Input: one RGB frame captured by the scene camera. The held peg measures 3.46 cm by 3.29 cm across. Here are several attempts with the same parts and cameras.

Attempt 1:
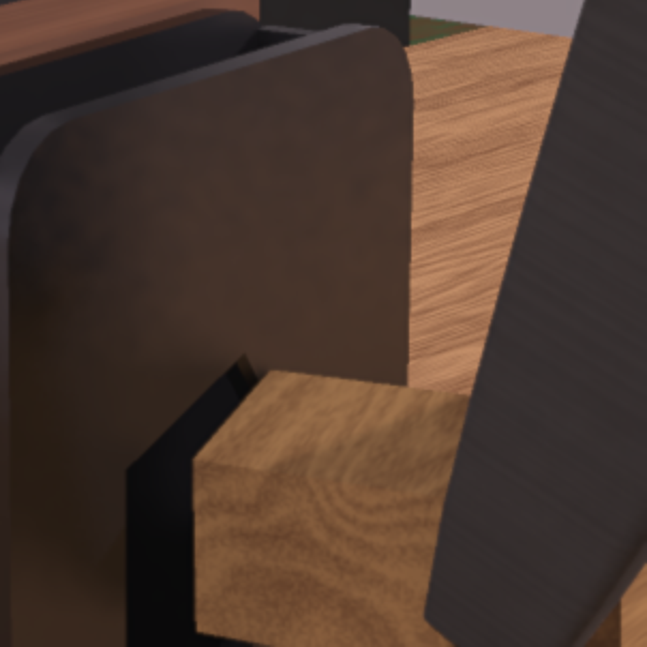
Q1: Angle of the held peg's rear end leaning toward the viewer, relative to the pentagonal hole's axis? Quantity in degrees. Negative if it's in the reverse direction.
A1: -4

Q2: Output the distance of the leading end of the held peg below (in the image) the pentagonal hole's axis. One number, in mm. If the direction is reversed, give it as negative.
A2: -3.3

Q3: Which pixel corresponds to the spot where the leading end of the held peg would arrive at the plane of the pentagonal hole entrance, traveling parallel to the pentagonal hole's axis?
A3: (239, 511)

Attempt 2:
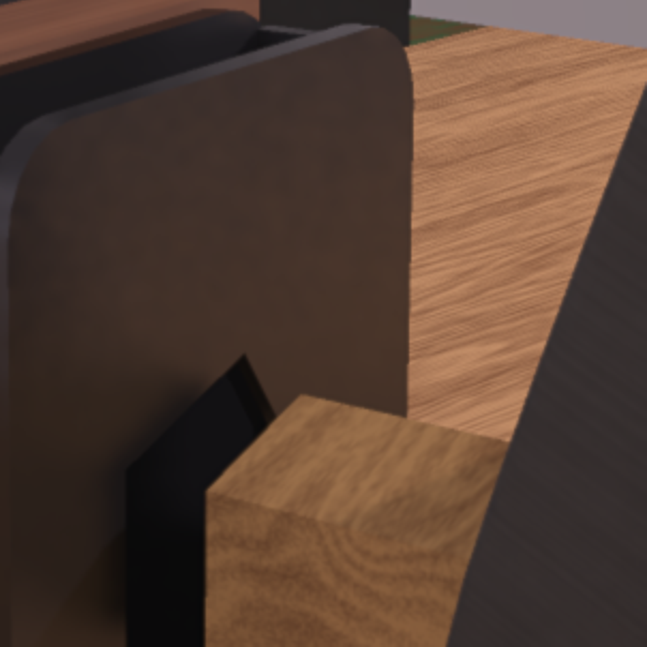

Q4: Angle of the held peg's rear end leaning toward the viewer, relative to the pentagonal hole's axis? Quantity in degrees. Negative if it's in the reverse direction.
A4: 0

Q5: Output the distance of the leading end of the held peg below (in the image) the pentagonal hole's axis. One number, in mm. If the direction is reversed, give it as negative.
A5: -1.0

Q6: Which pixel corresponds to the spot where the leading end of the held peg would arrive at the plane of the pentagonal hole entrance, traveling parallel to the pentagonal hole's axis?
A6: (222, 527)

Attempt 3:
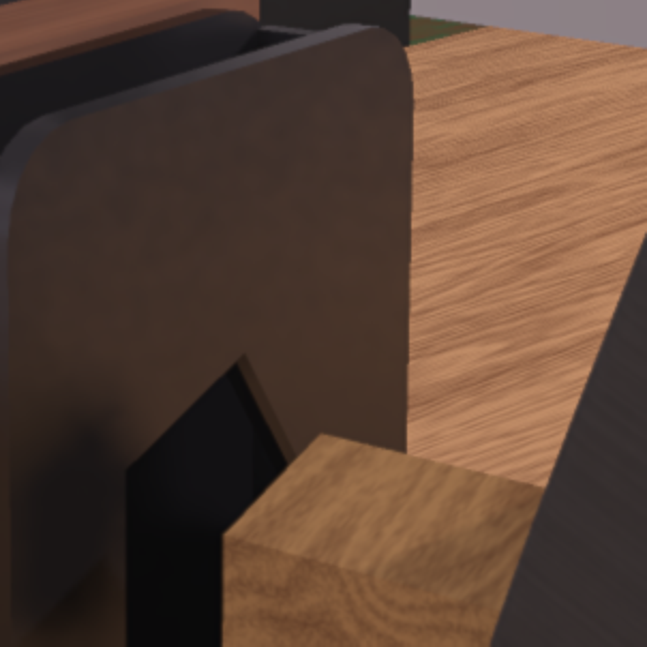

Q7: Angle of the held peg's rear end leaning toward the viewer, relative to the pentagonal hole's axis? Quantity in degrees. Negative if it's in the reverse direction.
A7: 0

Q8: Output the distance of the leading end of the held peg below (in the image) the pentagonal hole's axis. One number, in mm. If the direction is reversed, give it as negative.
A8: 3.5

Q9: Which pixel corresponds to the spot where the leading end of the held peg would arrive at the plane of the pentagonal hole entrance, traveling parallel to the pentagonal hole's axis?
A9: (182, 554)

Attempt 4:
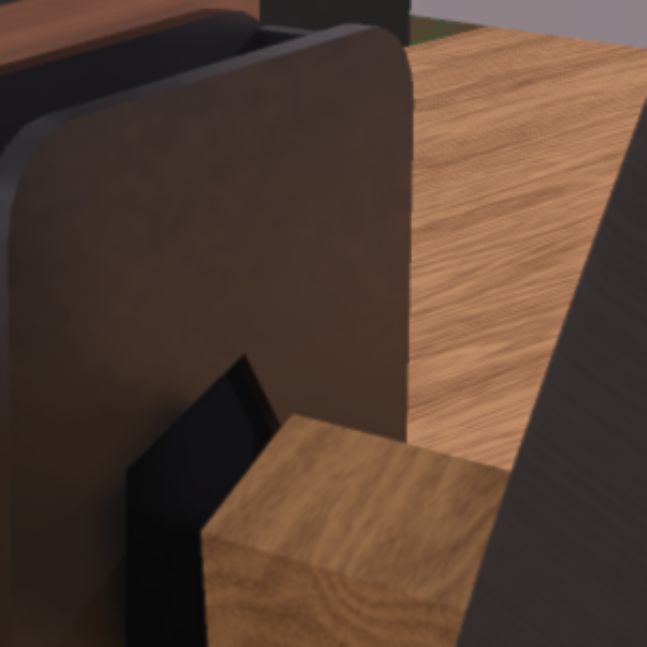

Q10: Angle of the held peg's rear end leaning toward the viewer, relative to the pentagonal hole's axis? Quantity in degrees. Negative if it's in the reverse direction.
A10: -1

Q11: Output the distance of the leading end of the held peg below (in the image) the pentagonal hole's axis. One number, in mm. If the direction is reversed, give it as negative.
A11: 1.1

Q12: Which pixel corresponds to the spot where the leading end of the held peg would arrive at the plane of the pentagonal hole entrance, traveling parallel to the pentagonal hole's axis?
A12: (222, 545)

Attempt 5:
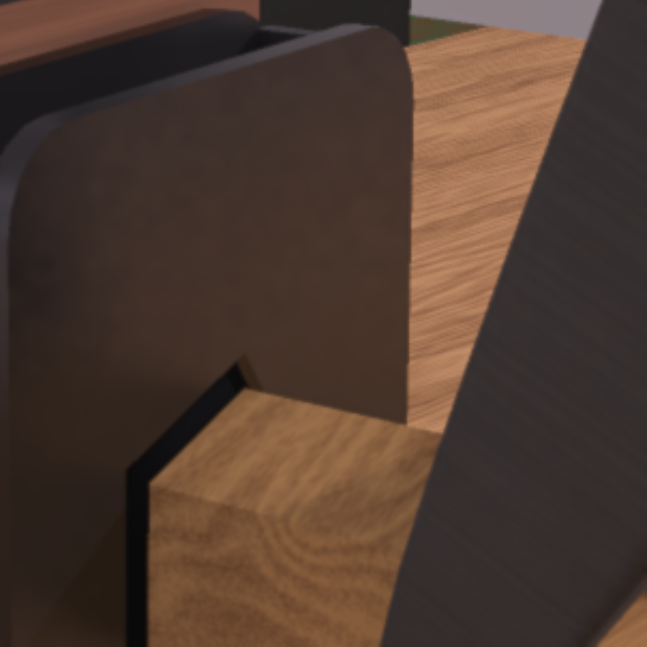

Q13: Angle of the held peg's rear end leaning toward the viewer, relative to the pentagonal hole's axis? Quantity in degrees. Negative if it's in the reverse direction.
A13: 0

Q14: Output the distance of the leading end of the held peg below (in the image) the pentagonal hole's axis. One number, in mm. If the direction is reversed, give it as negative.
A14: 0.0

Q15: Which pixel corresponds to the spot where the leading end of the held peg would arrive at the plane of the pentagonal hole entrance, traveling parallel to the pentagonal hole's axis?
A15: (211, 532)

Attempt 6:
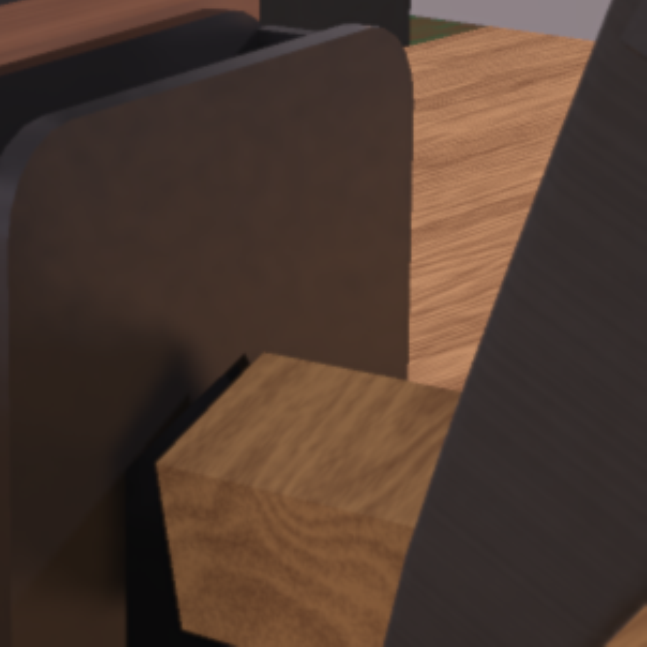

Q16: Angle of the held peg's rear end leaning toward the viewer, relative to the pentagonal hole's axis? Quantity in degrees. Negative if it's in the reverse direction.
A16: 10

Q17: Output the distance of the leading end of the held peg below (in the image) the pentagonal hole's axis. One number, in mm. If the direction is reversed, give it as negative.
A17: -4.9

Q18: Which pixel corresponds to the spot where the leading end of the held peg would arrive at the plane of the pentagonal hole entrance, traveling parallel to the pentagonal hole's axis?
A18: (207, 489)

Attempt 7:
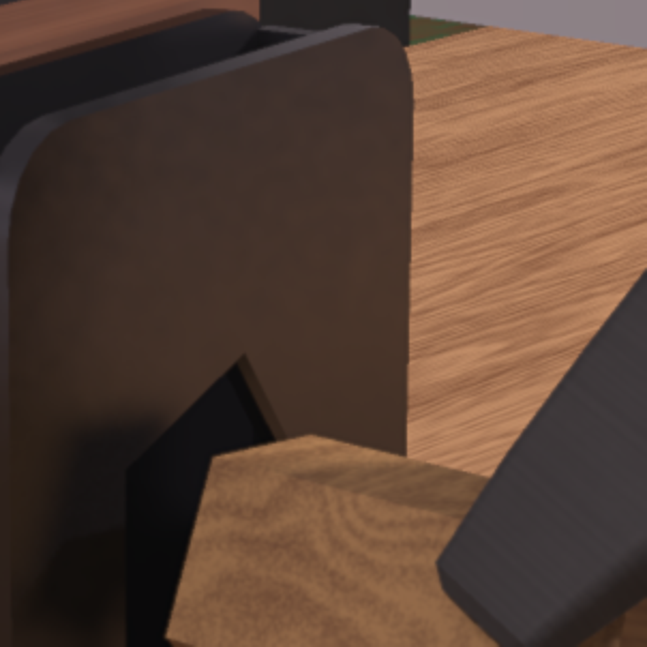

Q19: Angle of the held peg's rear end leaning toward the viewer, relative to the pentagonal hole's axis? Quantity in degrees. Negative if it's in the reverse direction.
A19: 0

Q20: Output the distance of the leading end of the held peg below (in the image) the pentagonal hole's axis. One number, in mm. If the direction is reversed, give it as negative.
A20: 2.7

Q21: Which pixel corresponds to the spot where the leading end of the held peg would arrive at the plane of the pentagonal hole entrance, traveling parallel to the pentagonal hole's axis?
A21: (180, 546)

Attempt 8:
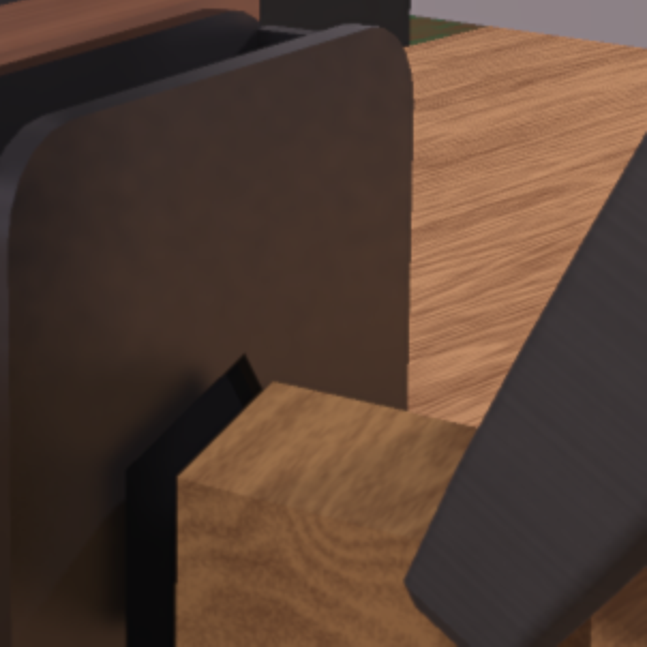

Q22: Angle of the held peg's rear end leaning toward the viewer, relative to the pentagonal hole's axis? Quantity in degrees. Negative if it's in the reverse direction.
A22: 0

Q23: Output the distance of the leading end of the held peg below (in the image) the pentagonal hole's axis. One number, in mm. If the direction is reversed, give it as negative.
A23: -1.5

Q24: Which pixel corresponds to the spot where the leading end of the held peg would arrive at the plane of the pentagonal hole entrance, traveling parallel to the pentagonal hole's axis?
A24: (209, 518)
